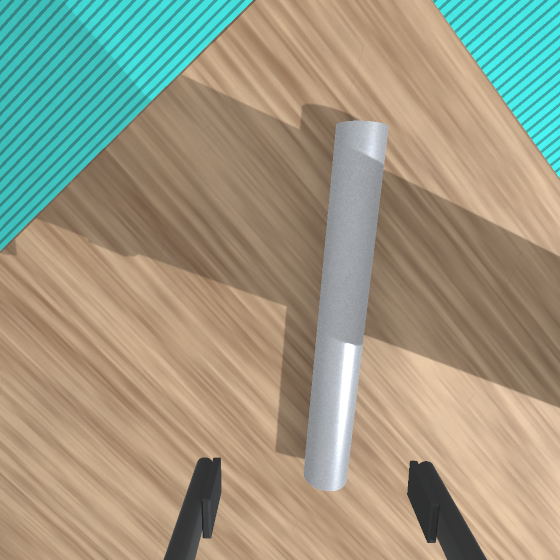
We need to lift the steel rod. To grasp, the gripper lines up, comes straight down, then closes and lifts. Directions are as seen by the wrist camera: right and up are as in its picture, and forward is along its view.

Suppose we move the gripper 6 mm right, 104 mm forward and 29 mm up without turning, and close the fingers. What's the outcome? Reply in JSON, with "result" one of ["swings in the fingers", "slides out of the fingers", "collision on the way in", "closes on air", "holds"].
{"result": "collision on the way in"}

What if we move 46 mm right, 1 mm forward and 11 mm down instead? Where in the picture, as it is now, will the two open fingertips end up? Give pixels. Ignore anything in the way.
(366, 506) and (552, 510)

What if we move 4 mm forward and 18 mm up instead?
(223, 413) and (404, 416)
